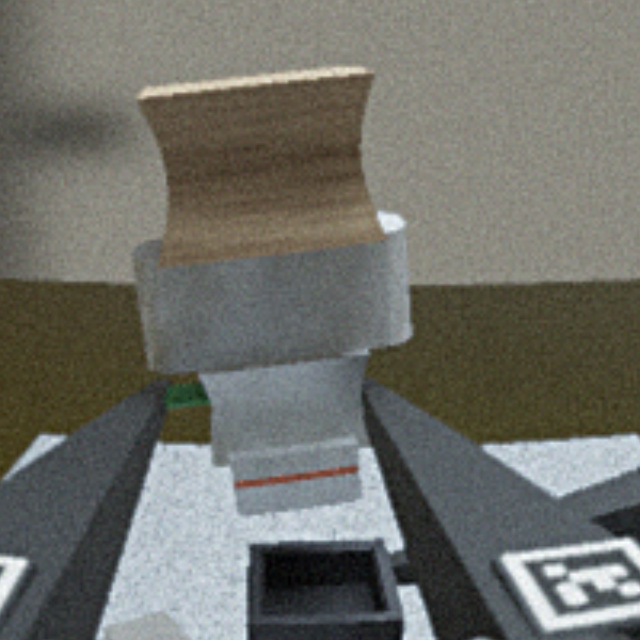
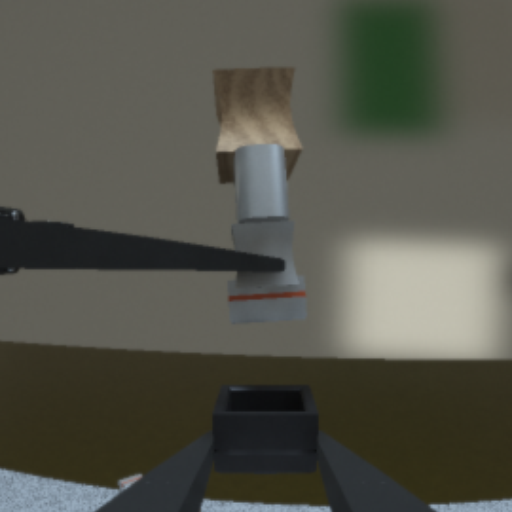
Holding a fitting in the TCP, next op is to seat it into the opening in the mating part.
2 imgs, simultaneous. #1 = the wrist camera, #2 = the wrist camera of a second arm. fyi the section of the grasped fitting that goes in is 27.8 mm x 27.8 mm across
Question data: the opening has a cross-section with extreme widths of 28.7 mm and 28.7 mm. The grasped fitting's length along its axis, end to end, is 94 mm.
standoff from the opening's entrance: 29.6 mm
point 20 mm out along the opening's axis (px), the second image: (265, 347)
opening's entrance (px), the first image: (320, 578)
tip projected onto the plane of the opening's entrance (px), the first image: (292, 579)
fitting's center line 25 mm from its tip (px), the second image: (262, 255)
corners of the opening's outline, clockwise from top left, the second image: (230, 388), (299, 388), (305, 410), (225, 410)
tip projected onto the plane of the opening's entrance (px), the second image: (266, 393)
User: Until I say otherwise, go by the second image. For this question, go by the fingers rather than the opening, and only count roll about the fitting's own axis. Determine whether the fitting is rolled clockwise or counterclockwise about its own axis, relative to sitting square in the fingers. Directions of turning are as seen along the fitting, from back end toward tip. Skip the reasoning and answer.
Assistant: counterclockwise
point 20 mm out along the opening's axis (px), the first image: (322, 513)
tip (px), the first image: (293, 479)
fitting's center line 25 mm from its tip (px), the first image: (283, 386)
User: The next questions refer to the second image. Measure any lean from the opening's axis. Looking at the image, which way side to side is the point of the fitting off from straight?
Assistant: Right
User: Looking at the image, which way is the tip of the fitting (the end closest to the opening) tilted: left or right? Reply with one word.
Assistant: right
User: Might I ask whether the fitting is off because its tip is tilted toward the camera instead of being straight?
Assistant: Yes
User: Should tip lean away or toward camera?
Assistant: away
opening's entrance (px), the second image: (265, 398)
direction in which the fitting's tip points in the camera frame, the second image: [0.06, 1.00, 0.01]
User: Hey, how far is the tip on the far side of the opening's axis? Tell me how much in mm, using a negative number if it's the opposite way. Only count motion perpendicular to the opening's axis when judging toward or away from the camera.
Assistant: 7.1
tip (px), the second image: (266, 320)
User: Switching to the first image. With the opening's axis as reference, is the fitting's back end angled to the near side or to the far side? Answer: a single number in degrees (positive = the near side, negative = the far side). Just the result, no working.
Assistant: 4
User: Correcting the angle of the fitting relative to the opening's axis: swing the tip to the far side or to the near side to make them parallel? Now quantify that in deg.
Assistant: near side, 4°
